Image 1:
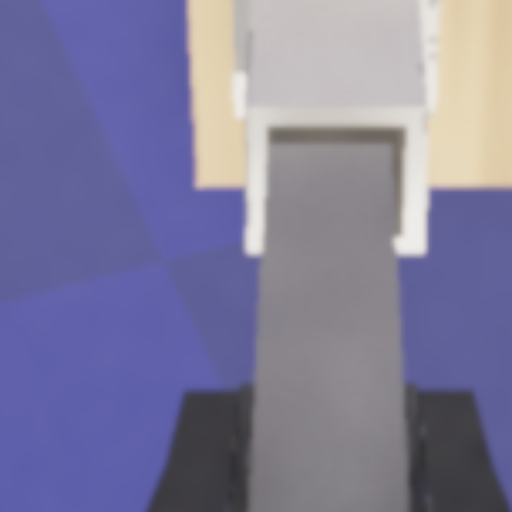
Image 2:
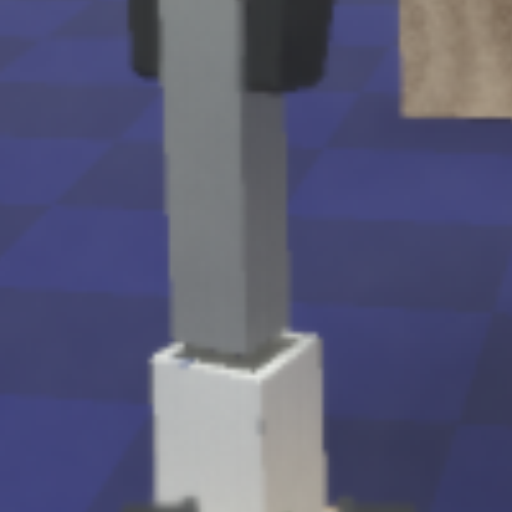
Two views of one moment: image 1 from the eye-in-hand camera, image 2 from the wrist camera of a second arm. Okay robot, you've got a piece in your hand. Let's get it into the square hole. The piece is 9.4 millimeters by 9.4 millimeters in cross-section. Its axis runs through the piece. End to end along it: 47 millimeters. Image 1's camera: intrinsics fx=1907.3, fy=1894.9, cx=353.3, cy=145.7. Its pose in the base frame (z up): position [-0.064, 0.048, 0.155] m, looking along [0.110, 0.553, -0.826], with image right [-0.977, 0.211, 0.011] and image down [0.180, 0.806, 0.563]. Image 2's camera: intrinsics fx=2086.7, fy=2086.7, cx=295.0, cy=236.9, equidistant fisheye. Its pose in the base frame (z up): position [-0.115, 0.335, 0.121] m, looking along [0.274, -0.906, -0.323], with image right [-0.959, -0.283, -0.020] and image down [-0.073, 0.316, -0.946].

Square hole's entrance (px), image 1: (336, 182)
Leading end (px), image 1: (328, 192)
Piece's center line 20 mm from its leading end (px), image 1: (328, 362)
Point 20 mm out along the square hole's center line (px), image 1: (337, 349)
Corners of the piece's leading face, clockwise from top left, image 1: (266, 141), (391, 141), (389, 241), (268, 241)
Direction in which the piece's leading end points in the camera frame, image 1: [-0.01, -0.56, 0.83]
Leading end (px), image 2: (231, 336)
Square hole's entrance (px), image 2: (236, 348)
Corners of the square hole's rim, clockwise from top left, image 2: (169, 356), (220, 324), (302, 339), (254, 373)
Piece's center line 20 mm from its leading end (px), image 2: (226, 164)
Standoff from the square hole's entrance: 1.3 mm
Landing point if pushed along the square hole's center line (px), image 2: (232, 347)
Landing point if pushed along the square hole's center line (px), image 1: (328, 182)
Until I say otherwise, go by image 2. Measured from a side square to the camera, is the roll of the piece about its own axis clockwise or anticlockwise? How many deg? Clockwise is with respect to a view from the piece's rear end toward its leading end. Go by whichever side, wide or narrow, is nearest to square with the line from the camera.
Hard to tell from this view: somewhere between 37 degrees clockwise and 9 degrees clockwise. A closer look or another angle would help.
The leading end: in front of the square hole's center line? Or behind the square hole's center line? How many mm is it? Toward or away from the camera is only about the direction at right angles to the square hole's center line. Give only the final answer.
0.2 mm behind
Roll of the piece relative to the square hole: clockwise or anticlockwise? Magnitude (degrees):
0 degrees
